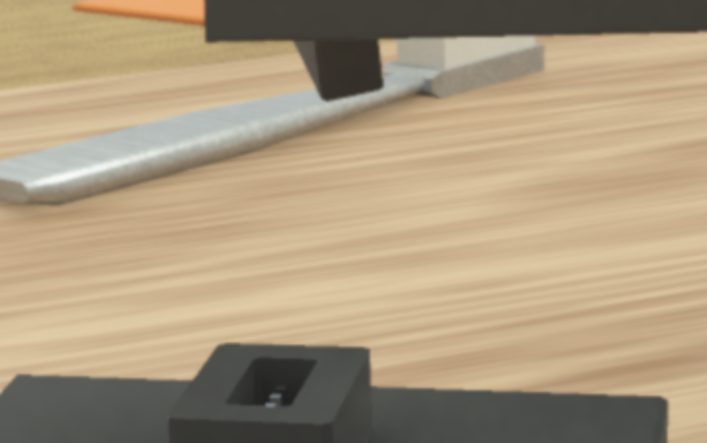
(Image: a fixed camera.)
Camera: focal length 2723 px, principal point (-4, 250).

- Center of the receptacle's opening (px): (272, 381)
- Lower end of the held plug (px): (336, 63)
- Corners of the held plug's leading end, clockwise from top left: (289, 35), (349, 22), (386, 91), (322, 105)
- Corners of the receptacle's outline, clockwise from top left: (254, 357), (318, 359), (290, 406), (223, 404)
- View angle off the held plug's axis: 61°
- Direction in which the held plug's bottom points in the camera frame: [0.17, 0.84, 0.52]
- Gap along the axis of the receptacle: 24 mm
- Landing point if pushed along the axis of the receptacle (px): (344, 384)
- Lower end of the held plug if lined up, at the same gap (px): (261, 62)
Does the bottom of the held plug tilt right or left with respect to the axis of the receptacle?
Right
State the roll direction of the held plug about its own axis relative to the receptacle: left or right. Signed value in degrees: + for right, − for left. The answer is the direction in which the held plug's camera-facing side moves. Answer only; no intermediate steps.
22
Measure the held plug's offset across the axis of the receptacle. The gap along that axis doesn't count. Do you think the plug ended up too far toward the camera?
Yes
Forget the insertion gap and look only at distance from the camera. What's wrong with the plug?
Too close to the camera.
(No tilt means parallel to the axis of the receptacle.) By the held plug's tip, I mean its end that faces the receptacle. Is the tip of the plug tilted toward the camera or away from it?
away
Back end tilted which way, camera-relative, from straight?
Toward the camera.
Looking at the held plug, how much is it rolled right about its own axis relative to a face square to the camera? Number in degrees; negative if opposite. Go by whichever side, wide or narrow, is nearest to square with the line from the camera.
10
